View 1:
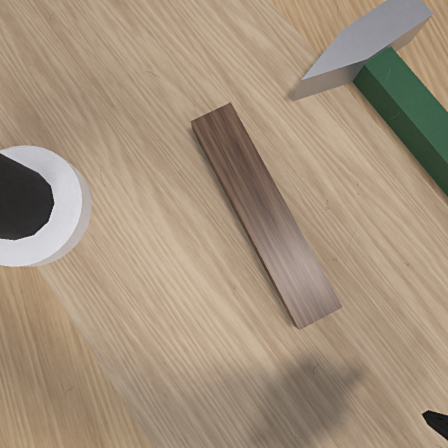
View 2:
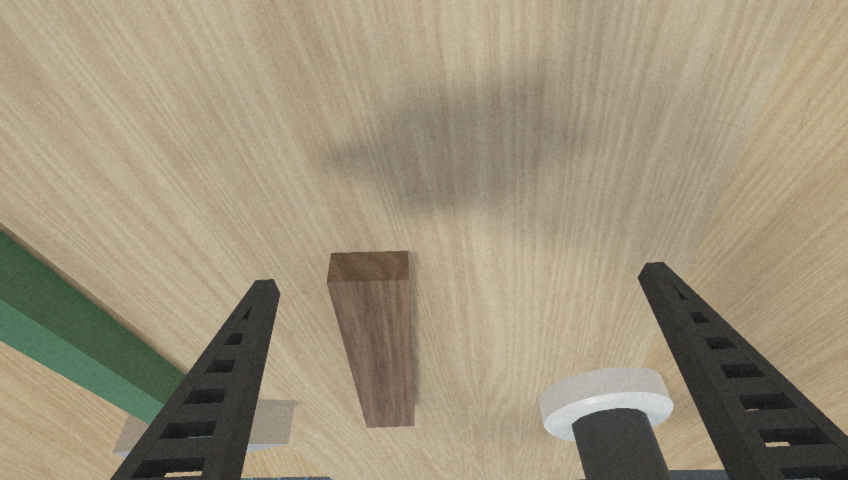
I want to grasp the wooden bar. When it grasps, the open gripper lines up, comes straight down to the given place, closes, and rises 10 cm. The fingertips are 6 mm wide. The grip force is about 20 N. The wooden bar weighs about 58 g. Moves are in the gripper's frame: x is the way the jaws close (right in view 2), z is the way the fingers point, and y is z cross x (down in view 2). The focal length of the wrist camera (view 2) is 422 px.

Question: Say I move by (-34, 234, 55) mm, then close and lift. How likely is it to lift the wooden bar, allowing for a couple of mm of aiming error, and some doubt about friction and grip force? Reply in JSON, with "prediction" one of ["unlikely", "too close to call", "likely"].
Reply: {"prediction": "too close to call"}

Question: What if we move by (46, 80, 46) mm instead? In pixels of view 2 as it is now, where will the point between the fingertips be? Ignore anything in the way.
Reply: (543, 302)

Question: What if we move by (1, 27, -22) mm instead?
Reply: (468, 411)

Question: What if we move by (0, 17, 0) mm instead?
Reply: (457, 315)

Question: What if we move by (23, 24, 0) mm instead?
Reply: (537, 325)

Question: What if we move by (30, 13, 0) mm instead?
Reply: (567, 301)

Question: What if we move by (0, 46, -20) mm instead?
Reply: (460, 428)

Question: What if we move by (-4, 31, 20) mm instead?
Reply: (439, 287)
